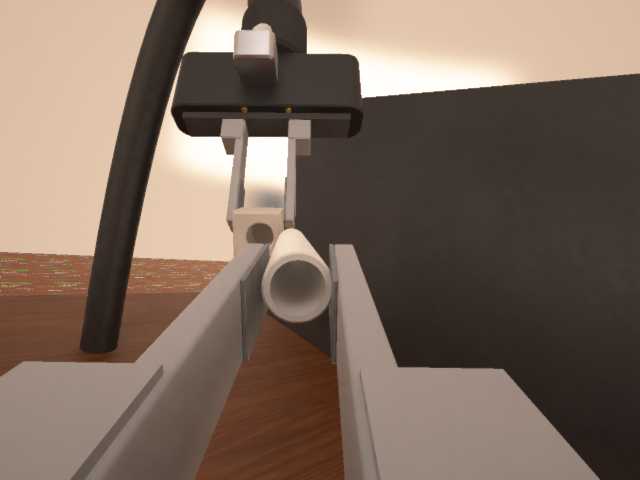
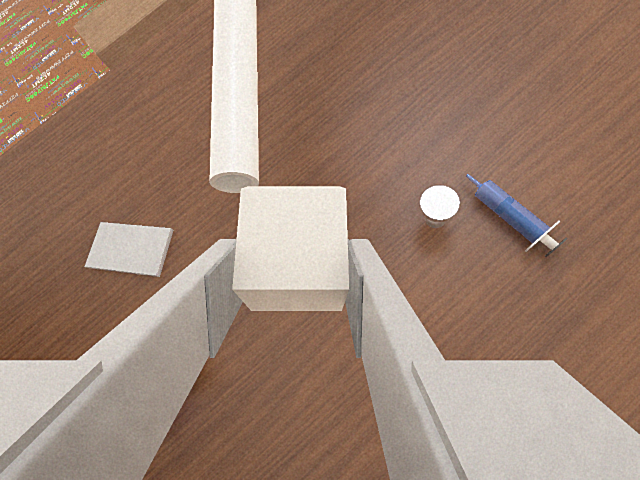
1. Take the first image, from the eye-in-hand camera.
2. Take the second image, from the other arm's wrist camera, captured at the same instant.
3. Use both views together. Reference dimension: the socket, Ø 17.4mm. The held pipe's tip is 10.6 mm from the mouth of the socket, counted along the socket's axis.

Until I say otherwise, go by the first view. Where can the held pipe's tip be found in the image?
(291, 242)
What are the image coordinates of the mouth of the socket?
(259, 237)
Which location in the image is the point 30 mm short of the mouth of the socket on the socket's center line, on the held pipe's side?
(252, 244)
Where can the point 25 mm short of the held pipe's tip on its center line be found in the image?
(291, 246)
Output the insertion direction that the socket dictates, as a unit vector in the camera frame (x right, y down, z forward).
[-0.02, -0.15, 0.99]
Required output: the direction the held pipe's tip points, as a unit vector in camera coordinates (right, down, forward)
[-0.08, -0.06, 0.99]
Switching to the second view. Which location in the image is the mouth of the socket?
(291, 207)
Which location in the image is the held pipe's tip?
(234, 183)
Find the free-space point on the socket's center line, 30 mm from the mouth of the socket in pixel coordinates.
(293, 135)
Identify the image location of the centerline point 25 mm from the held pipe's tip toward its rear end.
(234, 122)
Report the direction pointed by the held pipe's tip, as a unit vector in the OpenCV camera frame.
[0.06, 0.96, -0.29]
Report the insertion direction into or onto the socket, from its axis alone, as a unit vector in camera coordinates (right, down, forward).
[0.00, 0.93, -0.37]
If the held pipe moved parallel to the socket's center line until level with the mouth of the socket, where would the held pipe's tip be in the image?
(232, 209)
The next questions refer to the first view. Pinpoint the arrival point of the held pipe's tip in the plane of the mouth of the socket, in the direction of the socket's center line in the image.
(292, 239)
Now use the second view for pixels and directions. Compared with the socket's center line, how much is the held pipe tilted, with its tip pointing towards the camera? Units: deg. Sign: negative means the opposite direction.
-4
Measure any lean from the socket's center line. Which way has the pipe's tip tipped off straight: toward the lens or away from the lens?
Away from the lens, by 4°.
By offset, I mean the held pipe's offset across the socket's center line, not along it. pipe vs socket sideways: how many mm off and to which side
20.1 mm, left
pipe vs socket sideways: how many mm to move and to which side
20.1 mm, right
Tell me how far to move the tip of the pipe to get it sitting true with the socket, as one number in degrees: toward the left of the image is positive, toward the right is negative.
4°
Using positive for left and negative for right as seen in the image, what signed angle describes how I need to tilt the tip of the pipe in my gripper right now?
4°
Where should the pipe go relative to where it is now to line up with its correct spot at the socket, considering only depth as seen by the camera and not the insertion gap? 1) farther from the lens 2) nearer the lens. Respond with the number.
2
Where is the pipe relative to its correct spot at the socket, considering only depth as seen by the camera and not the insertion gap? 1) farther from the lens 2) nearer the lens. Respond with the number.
1
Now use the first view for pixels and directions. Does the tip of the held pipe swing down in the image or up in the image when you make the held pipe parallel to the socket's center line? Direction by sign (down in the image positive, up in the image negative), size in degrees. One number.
-5
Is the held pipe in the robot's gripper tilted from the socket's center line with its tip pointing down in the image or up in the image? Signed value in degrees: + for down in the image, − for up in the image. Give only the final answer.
+5
